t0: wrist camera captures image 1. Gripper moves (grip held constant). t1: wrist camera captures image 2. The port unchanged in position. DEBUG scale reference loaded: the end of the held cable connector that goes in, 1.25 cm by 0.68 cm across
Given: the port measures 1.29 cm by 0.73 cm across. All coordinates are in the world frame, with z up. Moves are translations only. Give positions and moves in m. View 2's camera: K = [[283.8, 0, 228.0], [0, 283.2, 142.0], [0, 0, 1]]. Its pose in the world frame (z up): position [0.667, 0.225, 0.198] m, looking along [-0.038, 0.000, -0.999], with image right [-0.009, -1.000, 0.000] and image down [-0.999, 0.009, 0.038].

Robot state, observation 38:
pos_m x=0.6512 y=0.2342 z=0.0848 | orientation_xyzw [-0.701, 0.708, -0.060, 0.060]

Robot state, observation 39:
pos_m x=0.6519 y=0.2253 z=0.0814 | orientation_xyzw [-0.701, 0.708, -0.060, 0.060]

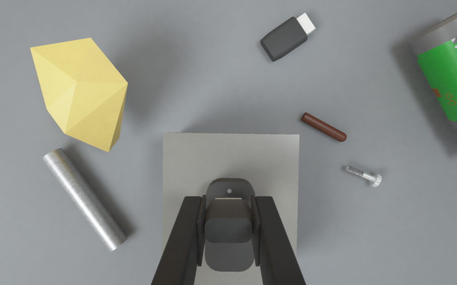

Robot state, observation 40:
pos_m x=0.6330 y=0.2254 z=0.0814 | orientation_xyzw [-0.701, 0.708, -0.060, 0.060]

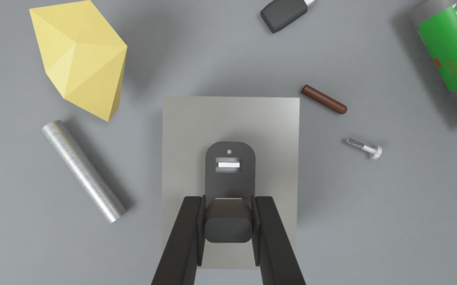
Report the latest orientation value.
[-0.701, 0.708, -0.060, 0.060]

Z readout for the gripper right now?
0.0814 m

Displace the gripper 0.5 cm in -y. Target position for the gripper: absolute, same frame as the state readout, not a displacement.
x=0.6330 y=0.2204 z=0.0814
